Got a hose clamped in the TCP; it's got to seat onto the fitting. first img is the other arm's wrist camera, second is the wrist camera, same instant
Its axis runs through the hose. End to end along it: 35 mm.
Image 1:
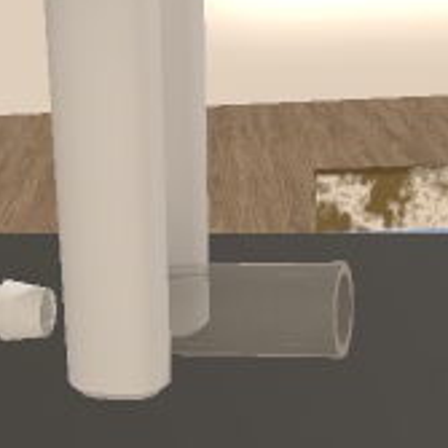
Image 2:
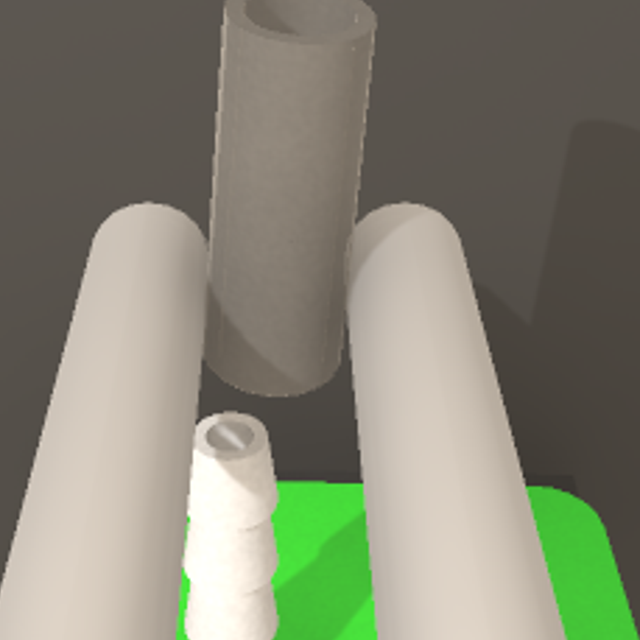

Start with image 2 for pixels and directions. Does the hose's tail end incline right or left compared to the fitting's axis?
right

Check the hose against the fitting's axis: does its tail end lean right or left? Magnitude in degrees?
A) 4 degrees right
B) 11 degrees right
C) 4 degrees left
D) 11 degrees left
A

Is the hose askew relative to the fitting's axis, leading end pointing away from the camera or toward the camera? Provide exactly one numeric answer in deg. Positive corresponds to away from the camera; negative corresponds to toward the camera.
5

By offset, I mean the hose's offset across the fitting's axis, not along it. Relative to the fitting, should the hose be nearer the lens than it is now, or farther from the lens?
Farther

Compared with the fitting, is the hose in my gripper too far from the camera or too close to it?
It's too close to the camera.

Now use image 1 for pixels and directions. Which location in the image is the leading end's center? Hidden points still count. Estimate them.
(107, 309)

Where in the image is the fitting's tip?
(48, 312)

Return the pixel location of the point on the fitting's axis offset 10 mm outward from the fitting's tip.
(109, 316)

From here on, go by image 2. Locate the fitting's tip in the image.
(229, 435)

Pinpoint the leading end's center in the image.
(271, 352)

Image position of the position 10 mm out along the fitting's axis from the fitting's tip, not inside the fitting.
(228, 345)

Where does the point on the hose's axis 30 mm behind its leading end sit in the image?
(295, 64)

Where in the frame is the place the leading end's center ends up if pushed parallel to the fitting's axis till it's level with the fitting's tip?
(271, 452)

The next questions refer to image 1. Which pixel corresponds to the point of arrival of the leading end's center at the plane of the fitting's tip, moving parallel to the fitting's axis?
(38, 305)

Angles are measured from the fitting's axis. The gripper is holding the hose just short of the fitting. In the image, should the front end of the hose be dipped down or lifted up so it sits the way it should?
up

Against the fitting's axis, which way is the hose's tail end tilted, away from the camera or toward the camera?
toward

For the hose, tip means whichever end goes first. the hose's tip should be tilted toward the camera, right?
yes
